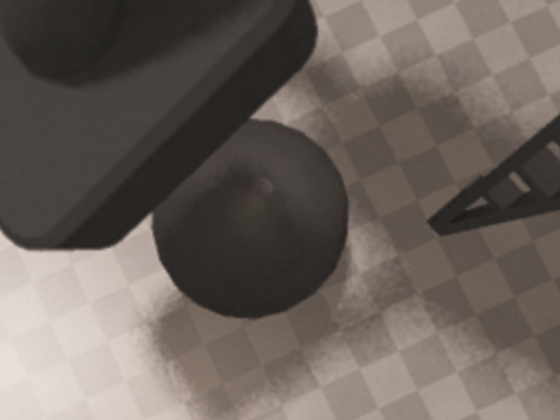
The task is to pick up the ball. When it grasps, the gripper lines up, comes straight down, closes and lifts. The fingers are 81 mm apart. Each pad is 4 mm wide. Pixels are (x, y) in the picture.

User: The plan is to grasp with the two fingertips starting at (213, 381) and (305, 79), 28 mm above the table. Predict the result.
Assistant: It's held firmly, and lifts cleanly.
